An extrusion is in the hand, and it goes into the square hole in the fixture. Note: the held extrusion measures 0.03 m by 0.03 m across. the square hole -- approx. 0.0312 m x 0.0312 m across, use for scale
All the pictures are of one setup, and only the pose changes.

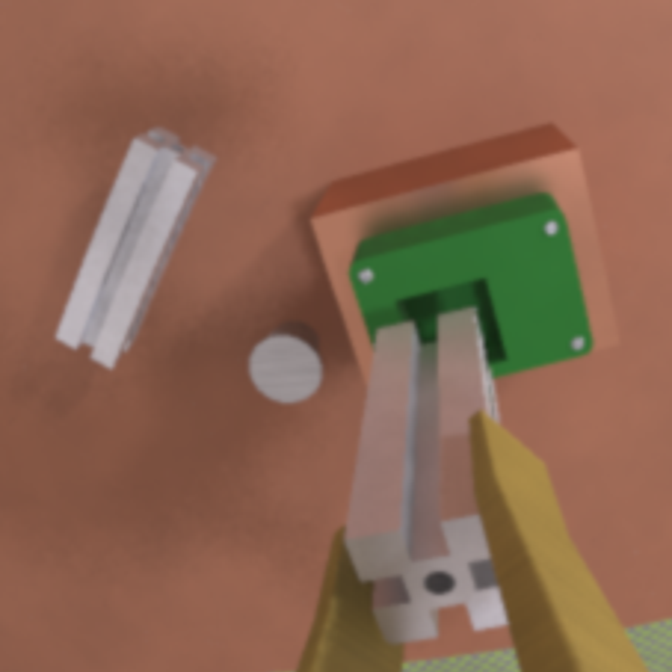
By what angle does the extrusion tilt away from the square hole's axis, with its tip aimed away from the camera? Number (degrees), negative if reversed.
0

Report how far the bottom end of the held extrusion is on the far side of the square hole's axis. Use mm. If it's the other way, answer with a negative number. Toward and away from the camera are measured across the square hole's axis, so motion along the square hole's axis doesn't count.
0.0
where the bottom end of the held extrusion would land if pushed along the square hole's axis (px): (437, 331)
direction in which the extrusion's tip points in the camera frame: [0.00, -0.35, 0.94]

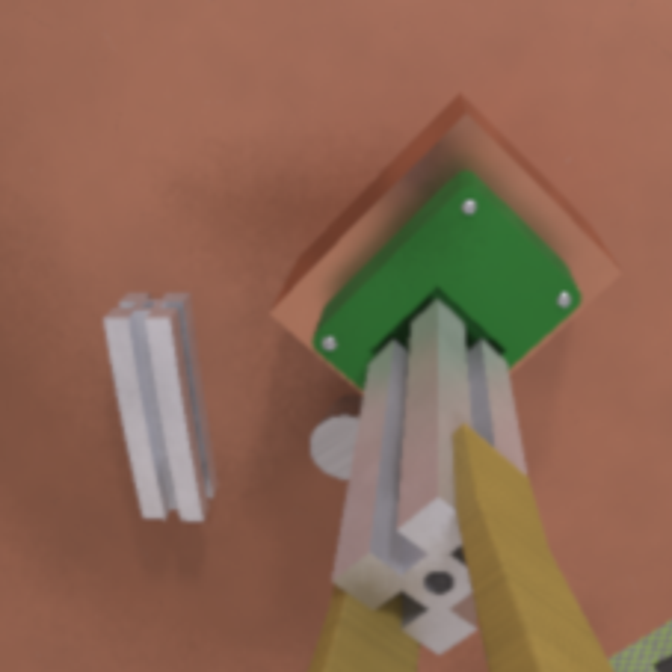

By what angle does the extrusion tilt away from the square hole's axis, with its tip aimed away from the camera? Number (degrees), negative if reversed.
0

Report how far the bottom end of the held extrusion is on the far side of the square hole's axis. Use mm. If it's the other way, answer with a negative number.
0.0
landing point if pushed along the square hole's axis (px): (437, 351)
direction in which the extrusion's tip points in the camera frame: [0.00, -0.34, 0.94]

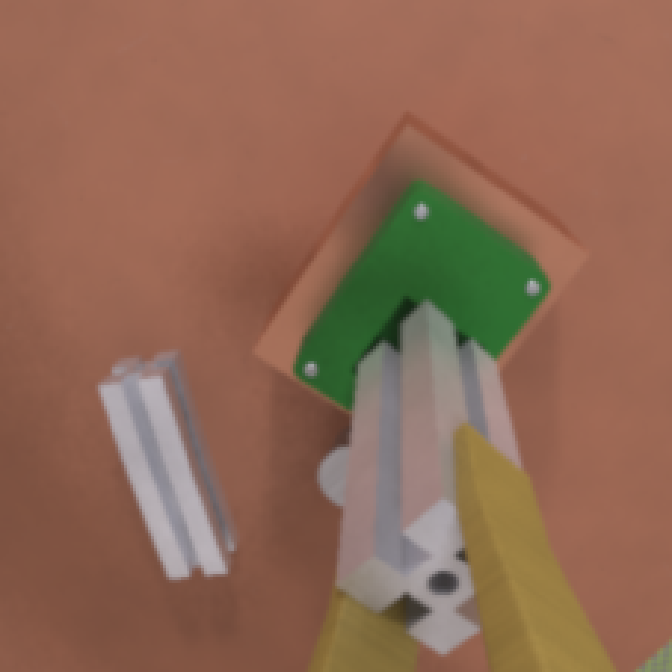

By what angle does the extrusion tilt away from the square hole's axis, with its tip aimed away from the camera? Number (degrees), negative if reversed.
-3

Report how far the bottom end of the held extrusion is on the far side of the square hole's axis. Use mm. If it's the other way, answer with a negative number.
-2.4
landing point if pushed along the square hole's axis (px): (426, 352)
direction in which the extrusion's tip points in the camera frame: [-0.04, -0.34, 0.94]

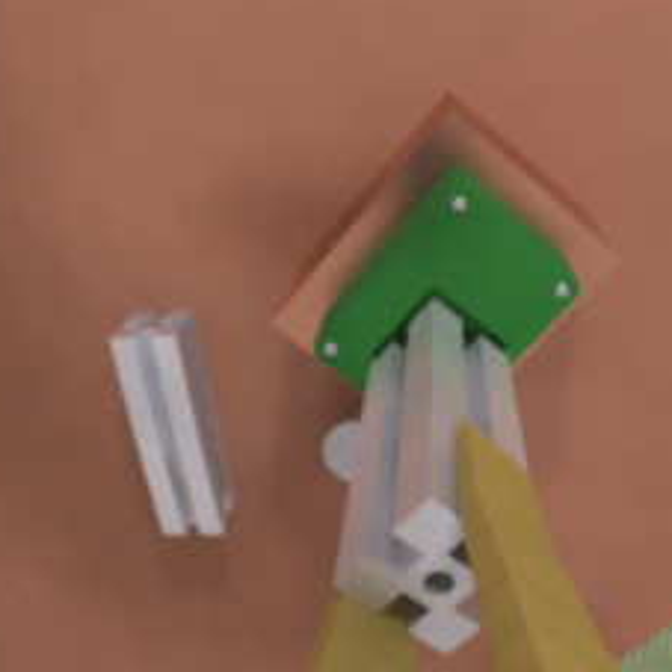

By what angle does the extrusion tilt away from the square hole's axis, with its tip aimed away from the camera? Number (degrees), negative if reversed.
0

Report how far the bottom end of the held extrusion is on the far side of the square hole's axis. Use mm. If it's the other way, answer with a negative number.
-0.1
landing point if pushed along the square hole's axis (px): (438, 350)
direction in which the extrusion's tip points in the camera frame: [0.00, -0.35, 0.94]

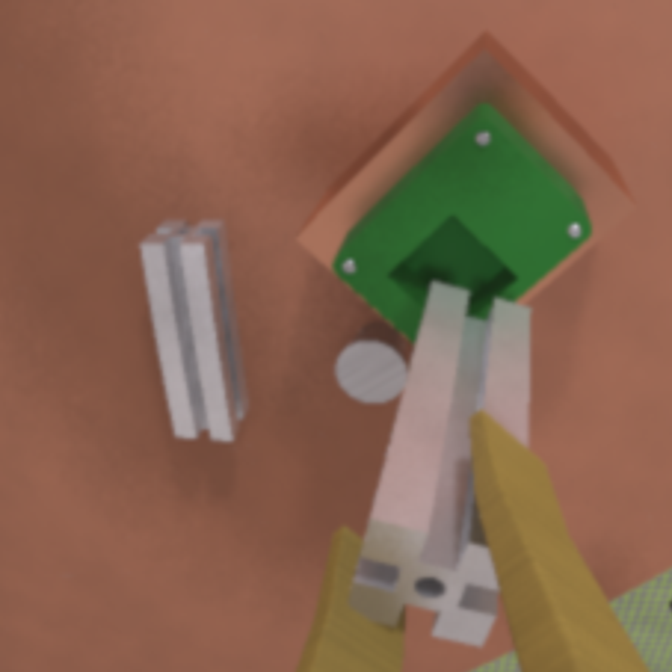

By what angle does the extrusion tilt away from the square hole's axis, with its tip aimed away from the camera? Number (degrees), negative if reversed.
-2

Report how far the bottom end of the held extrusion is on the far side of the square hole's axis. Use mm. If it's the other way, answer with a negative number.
6.9
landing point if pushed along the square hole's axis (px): (471, 297)
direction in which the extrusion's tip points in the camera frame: [0.11, -0.44, 0.89]

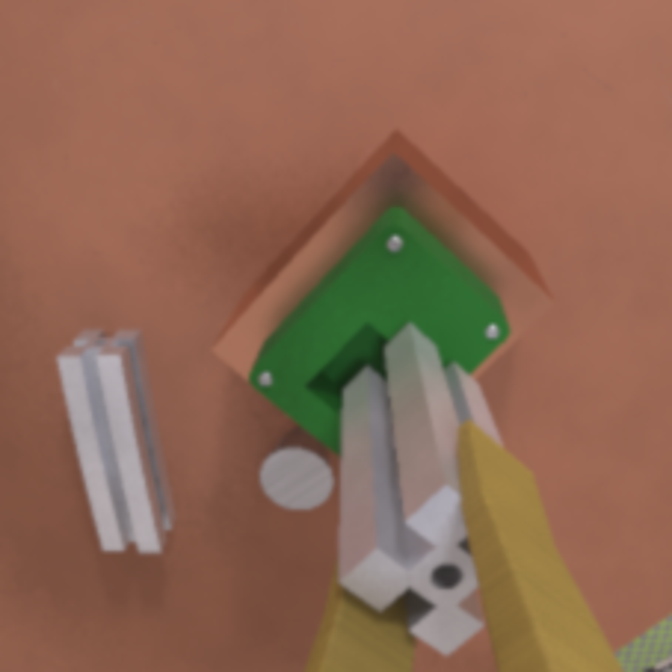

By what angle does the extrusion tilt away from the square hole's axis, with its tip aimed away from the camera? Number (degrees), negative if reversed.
4

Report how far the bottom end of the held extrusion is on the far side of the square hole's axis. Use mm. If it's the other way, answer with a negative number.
-4.7
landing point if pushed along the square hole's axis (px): (411, 373)
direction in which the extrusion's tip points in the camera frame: [-0.10, -0.25, 0.96]

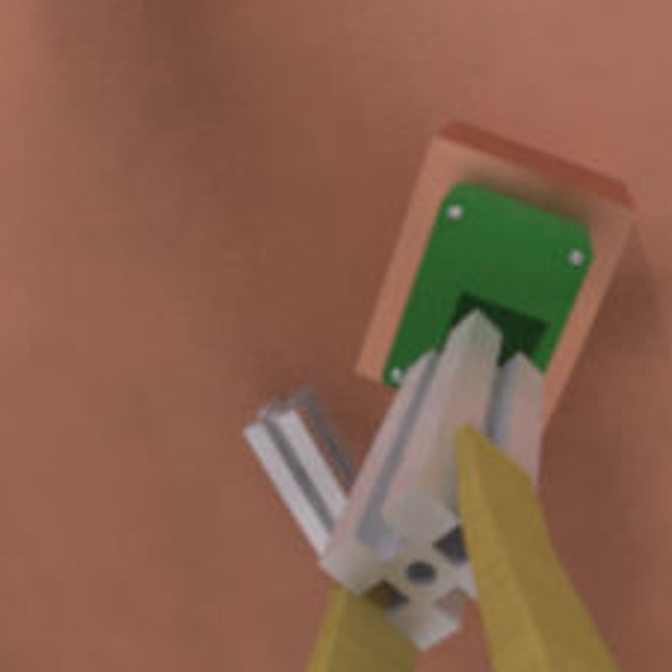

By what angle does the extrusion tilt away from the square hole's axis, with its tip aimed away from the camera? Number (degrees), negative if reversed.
0

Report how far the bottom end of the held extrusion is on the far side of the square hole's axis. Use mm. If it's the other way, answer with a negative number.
-1.3
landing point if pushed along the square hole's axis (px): (484, 342)
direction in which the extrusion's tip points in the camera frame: [0.15, -0.29, 0.95]

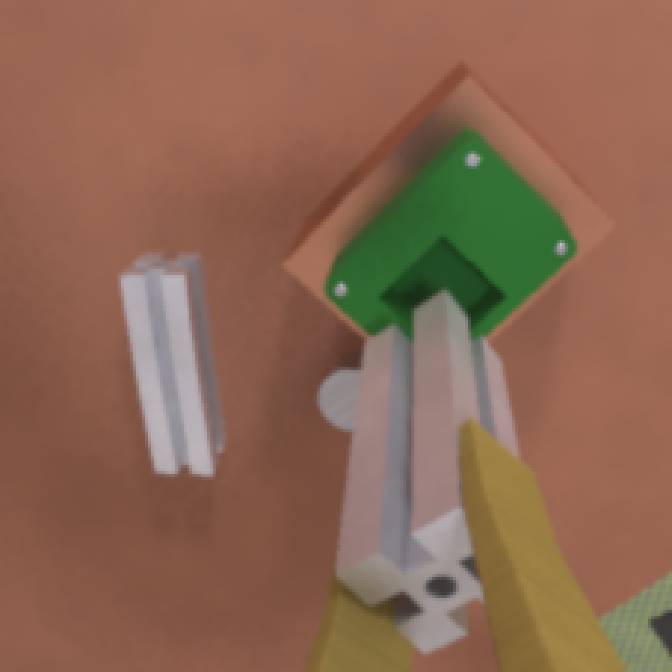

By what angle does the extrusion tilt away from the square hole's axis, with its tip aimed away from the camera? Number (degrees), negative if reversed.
-2

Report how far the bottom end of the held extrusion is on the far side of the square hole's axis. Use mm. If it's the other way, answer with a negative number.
6.0
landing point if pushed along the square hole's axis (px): (433, 313)
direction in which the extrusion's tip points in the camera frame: [-0.02, -0.39, 0.92]
